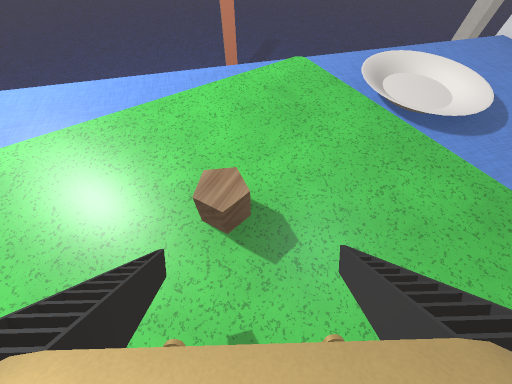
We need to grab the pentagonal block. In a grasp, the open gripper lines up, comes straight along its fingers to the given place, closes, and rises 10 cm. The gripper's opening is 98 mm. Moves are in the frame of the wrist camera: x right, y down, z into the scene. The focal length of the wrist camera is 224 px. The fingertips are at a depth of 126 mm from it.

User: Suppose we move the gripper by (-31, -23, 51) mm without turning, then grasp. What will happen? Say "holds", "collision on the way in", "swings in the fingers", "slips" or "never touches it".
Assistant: holds

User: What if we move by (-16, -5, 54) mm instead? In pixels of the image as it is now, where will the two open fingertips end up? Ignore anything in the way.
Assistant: (172, 235) and (294, 233)

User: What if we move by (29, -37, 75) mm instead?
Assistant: (231, 194) and (340, 193)

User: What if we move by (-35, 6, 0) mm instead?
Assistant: (103, 273) and (278, 268)

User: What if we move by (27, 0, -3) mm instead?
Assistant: (213, 264) and (390, 260)

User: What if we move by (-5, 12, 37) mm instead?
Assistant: (179, 263) and (314, 260)

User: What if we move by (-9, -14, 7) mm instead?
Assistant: (154, 235) and (319, 231)
